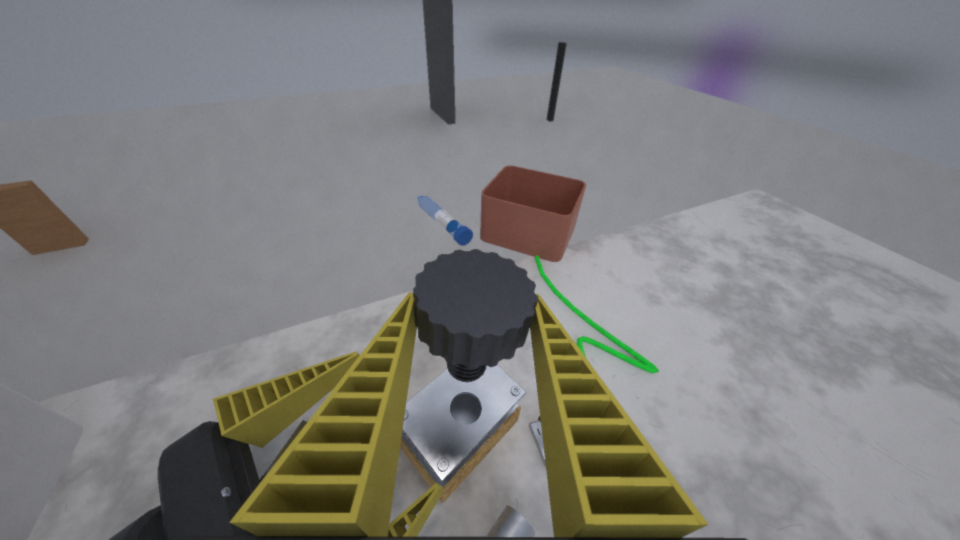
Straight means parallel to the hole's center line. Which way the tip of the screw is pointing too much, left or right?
It points too much to the right.
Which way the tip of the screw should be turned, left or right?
It should be turned to the left.
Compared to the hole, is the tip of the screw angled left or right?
Right.
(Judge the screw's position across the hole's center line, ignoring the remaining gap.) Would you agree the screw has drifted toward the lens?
Yes
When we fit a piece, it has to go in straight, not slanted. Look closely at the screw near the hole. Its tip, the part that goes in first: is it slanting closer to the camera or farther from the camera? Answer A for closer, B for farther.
A
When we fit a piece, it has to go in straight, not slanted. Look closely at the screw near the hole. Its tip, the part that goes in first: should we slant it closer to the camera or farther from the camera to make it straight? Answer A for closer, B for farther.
B
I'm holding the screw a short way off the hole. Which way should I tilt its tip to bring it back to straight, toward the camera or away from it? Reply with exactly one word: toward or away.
away
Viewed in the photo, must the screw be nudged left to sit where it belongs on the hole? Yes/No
No
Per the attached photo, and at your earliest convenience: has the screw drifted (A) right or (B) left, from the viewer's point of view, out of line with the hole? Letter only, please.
B
